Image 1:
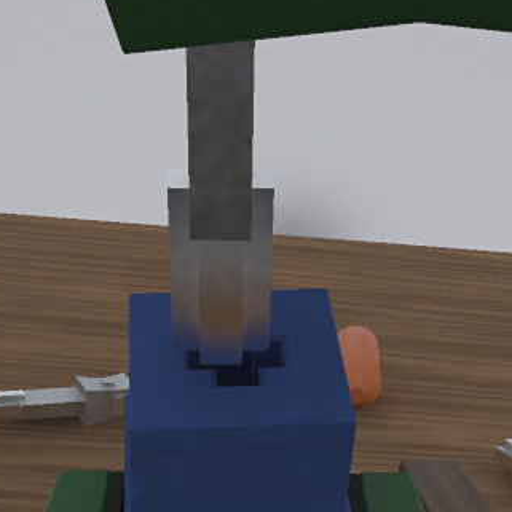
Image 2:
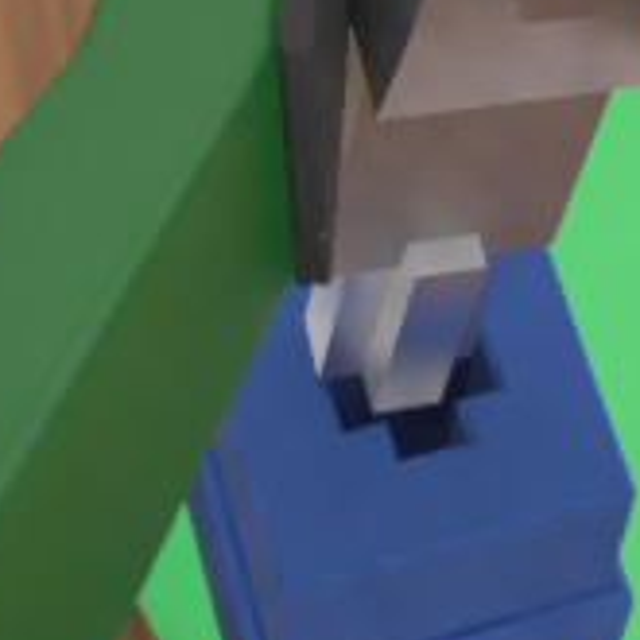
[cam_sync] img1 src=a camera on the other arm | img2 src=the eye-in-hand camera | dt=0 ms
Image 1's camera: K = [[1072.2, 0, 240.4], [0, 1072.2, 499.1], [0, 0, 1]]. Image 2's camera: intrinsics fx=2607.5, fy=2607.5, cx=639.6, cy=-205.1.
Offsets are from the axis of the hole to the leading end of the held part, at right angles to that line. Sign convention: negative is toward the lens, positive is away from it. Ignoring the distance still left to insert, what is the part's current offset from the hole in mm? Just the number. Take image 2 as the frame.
1.2
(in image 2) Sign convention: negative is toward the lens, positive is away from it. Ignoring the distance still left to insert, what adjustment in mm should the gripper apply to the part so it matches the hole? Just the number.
-1.2
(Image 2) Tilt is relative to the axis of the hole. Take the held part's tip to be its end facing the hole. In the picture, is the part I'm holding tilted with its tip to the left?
Yes
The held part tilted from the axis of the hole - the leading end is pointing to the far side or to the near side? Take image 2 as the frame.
near side
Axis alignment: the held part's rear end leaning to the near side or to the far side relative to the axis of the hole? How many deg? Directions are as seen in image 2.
2 degrees to the far side
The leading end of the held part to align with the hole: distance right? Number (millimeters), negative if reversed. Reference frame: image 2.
+1.9
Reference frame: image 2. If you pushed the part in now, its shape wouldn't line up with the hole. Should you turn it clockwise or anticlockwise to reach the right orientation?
Turn it anticlockwise.
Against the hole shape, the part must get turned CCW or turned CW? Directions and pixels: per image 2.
CCW
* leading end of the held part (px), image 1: (221, 340)
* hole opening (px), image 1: (235, 351)
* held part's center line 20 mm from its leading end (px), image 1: (220, 173)
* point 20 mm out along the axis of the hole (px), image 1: (239, 200)
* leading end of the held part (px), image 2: (387, 339)
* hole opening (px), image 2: (410, 375)
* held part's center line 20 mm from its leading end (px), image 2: (433, 192)
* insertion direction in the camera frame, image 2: [-0.12, 0.61, 0.79]
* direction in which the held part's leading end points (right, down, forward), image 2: [-0.22, 0.63, 0.75]
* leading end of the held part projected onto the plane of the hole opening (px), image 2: (385, 357)
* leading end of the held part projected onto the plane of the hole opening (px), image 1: (220, 359)
